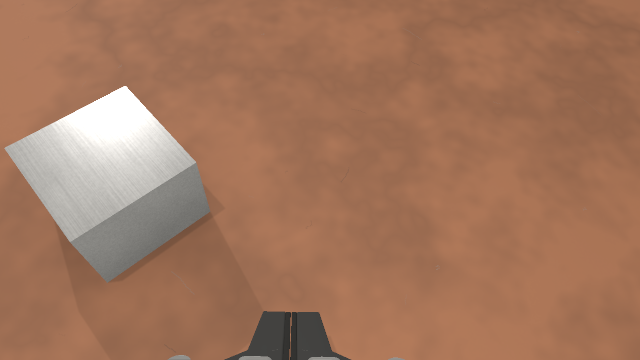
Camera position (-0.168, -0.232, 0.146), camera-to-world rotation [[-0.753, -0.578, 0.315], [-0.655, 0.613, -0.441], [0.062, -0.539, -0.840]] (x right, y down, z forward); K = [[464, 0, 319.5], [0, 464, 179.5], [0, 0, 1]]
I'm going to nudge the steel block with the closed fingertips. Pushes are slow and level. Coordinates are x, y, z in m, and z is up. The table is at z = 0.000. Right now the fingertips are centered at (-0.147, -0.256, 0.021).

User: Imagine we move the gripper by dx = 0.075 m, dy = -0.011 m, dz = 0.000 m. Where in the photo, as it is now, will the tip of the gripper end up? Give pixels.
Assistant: (145, 152)

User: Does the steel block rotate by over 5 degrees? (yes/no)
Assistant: yes

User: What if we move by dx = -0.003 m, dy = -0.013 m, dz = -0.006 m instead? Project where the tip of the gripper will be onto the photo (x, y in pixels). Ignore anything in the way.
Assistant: (329, 311)

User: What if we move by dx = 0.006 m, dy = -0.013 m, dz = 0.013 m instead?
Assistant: (307, 270)

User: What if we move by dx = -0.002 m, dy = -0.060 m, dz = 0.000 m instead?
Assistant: (425, 196)
